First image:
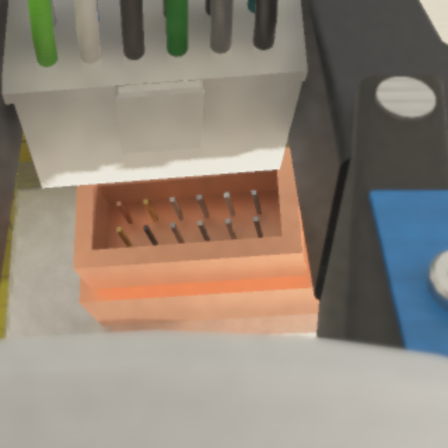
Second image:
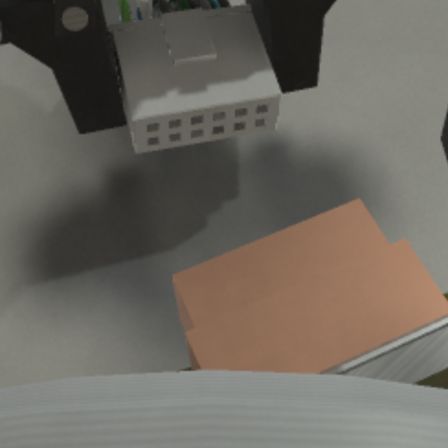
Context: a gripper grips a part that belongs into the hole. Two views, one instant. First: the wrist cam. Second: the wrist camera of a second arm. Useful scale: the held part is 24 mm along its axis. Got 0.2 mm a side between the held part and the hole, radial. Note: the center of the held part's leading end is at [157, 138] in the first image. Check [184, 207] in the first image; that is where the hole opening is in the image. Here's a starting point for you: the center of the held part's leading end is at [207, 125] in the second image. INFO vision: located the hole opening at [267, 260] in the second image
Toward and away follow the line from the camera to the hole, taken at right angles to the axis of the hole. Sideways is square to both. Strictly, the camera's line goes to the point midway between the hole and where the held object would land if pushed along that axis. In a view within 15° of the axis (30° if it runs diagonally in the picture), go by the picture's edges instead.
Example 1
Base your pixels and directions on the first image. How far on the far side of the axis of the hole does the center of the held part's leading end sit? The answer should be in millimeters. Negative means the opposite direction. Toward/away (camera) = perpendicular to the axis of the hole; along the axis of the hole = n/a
-3
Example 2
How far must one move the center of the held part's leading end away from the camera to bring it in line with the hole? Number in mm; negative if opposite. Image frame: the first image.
3
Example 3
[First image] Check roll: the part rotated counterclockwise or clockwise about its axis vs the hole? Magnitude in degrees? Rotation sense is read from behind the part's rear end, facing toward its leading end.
counterclockwise, 4.1 degrees
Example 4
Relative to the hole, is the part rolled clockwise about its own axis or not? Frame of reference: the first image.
no
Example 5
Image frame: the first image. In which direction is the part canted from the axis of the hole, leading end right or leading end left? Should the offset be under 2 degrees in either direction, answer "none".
left
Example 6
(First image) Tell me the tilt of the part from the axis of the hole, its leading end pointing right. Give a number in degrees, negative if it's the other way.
-9.4
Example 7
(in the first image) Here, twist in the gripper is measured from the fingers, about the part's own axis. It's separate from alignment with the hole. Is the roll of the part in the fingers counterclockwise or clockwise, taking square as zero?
counterclockwise
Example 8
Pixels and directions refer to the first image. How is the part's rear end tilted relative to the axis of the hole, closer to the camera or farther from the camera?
closer
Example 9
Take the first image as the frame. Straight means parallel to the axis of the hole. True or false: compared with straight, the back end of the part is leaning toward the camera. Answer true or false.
true
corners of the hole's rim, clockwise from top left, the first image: [93, 180], [276, 165], [282, 236], [91, 250]
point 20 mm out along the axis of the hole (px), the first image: [158, 152]
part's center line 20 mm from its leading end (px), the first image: [154, 54]
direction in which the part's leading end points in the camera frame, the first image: [0.02, 0.48, 0.88]
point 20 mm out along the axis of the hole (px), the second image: [220, 173]
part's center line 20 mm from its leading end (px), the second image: [185, 48]
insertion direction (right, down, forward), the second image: [0.40, 0.73, -0.56]
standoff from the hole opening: 29 mm
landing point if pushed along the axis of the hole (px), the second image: [276, 249]
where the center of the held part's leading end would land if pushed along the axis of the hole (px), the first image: [196, 222]
